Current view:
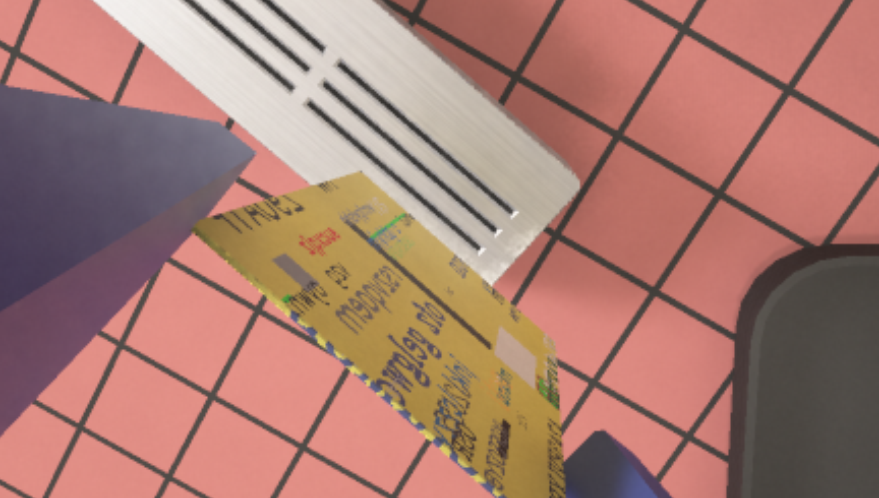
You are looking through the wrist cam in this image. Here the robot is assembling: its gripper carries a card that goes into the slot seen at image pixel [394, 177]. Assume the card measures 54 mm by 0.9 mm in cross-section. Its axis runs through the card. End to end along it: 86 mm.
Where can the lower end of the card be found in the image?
(456, 258)

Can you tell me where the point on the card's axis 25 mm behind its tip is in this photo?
(443, 281)

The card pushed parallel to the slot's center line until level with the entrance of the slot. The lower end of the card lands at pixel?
(463, 232)

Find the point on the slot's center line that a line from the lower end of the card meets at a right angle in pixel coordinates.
(376, 193)

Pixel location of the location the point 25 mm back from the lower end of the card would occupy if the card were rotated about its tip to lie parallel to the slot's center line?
(448, 288)

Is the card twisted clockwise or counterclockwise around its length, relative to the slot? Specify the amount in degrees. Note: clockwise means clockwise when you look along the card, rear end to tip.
0°

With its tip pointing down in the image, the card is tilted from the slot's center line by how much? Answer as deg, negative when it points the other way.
3

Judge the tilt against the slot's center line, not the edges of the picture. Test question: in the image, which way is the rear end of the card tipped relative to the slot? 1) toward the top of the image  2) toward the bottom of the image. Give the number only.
1

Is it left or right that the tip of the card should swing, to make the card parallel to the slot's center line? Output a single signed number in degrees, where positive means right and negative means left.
-2

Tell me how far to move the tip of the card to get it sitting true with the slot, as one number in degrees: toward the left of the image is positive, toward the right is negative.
2°

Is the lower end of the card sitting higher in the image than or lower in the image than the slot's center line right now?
lower

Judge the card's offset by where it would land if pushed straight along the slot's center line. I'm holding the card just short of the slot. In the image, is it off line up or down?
down
